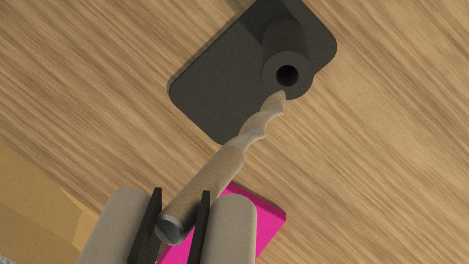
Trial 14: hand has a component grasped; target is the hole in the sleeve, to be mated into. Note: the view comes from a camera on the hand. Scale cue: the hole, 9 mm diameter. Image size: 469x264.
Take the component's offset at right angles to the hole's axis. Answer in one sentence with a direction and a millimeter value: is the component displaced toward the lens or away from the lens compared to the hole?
It is displaced 2.2 mm toward the lens.
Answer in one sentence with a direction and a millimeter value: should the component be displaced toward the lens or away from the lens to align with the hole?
It should be displaced 2.2 mm away from the lens.
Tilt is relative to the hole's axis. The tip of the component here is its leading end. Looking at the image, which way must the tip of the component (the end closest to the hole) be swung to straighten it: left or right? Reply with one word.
left
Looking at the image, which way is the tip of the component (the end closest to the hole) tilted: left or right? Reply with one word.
right
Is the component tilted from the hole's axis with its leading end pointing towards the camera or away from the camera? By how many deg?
2° away
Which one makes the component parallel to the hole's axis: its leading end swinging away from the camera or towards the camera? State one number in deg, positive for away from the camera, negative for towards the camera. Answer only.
-2
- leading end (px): (280, 100)
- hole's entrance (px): (287, 75)
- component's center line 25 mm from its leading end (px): (257, 127)
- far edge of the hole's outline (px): (287, 86)
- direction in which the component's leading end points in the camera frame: [0.36, -0.39, 0.85]
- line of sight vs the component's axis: 26°
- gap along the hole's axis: 31.5 mm
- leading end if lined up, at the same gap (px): (289, 105)
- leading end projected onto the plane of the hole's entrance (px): (279, 71)
